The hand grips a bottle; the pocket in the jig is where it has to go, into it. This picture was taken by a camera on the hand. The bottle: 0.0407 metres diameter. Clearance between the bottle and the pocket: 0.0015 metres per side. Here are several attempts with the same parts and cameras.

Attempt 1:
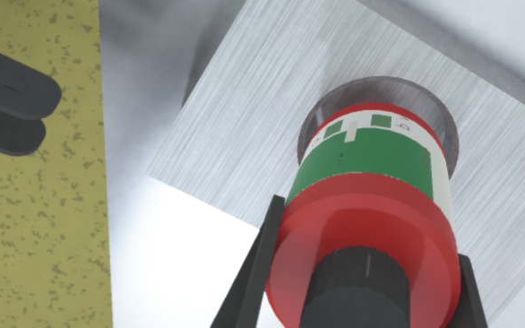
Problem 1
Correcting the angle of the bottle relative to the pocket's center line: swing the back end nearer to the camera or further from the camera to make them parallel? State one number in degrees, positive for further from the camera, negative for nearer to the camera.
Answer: 3
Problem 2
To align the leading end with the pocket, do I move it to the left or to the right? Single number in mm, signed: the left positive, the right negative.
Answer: -1

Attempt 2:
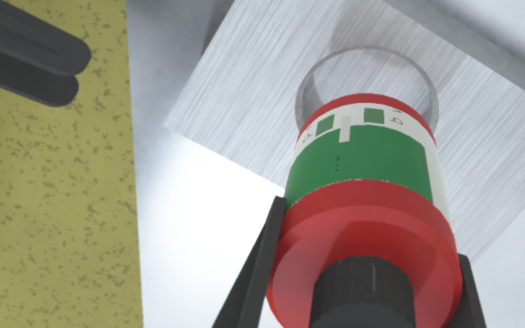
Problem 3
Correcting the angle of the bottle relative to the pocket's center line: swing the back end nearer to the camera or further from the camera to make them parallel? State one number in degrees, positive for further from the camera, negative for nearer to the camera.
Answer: 0
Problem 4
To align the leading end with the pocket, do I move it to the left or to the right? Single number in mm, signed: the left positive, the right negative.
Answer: 0

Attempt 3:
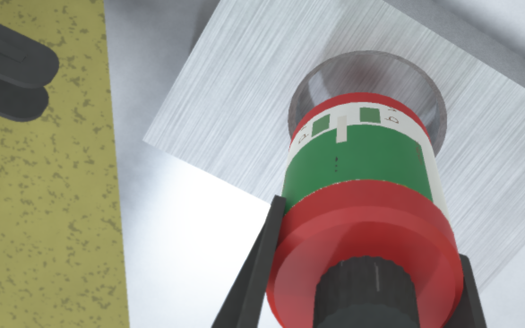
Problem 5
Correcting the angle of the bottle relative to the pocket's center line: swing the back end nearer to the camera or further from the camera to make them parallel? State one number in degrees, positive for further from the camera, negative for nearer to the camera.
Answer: 0
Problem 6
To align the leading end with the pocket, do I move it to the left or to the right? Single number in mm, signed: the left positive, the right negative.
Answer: -2

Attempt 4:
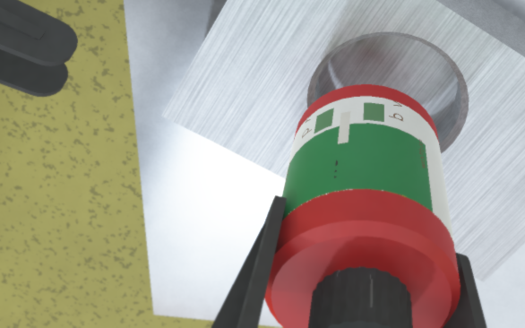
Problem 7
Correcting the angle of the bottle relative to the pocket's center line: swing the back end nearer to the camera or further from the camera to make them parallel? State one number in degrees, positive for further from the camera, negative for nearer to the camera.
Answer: -2
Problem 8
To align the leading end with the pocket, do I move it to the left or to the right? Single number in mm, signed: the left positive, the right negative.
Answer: -6

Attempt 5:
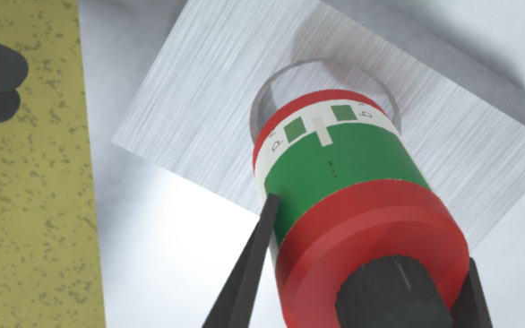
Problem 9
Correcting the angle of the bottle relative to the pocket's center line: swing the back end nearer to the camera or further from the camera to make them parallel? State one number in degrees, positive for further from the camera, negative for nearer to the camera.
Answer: 0
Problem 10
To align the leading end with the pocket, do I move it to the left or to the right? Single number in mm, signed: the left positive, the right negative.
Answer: 0

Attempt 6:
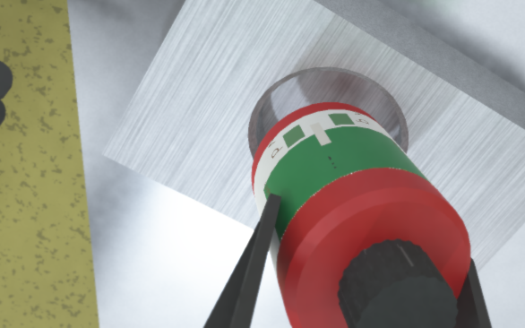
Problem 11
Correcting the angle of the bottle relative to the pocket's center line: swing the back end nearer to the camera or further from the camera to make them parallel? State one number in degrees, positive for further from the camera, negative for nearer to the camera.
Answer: 9
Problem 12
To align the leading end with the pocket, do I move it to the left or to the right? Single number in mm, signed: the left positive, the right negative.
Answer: -1

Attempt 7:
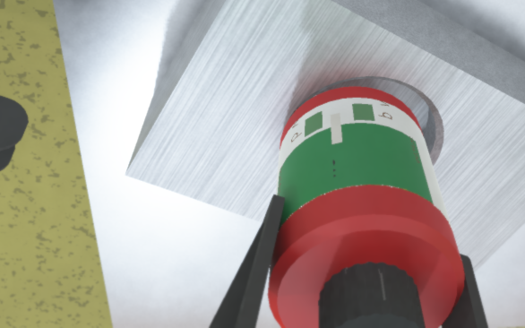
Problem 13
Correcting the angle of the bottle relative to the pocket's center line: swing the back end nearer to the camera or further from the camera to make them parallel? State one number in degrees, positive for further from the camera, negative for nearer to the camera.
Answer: 5
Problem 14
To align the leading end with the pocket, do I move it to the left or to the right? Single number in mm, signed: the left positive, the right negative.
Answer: -4

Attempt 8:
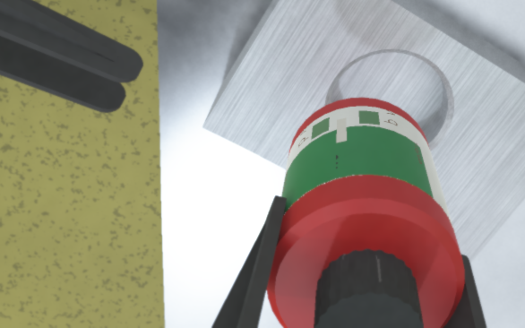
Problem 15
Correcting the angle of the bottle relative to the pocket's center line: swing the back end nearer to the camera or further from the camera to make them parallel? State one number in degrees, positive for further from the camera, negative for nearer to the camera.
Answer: 2
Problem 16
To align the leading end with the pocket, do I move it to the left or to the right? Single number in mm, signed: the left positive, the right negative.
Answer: -12
